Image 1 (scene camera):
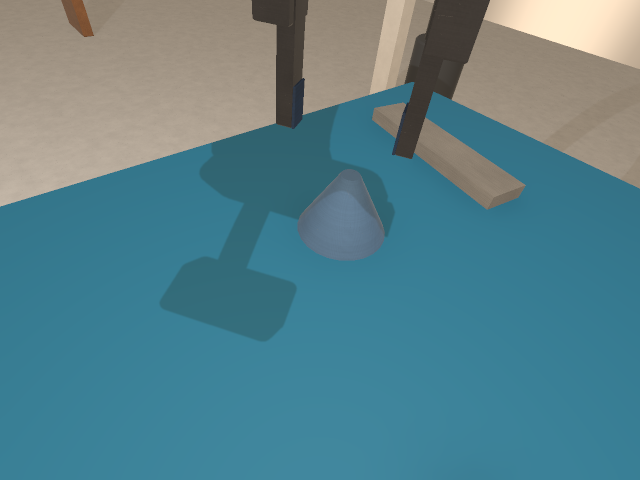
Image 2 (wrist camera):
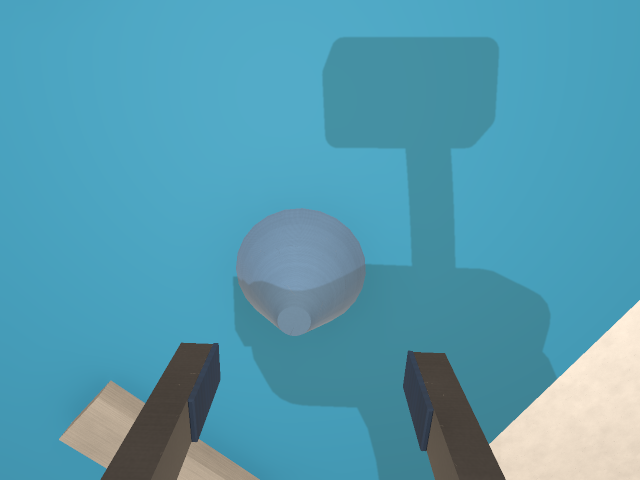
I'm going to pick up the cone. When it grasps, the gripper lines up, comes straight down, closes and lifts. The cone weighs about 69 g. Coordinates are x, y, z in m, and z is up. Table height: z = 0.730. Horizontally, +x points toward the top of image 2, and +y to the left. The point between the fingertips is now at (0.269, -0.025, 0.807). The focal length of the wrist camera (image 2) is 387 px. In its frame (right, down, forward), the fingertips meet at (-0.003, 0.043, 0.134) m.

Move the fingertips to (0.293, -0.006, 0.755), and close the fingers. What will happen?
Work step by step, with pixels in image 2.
Open fingertips: (201, 244) and (343, 250)
Their height above the table: 0.025 m
Way in: clear.
The fingers overlap it by 0.010 m from their tips.
They only catch its edge, so the first finger pushes it aside.
Answer: A finger catches its edge, and pushes it aside.
